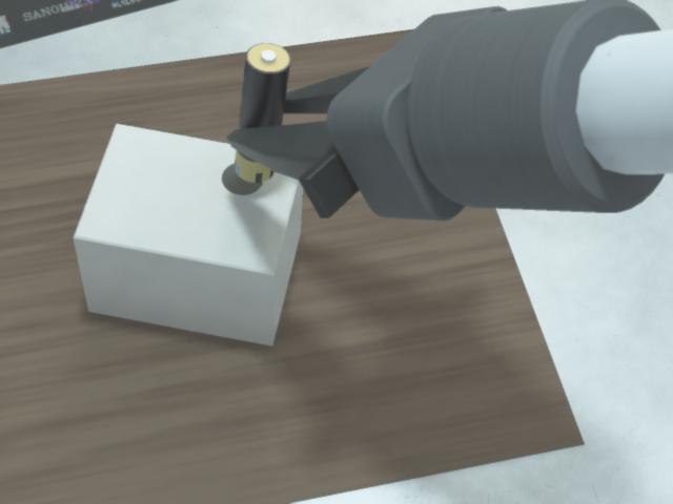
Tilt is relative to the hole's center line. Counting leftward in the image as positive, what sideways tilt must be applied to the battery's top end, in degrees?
5°
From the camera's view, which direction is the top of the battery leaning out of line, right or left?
Right
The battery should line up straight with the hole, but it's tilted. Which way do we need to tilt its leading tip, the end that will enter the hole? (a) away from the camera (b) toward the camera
a
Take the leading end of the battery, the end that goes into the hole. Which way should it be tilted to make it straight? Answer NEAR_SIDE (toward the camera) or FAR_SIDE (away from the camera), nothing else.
FAR_SIDE
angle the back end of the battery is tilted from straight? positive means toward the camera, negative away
-5°
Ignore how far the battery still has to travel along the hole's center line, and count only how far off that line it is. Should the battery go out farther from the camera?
Yes
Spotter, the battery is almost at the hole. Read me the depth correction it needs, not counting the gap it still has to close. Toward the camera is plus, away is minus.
-2 mm
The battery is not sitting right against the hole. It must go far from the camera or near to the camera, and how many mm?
Far from the camera, by 2 mm.
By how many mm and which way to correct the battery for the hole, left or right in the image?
5 mm left
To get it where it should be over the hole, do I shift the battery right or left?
left
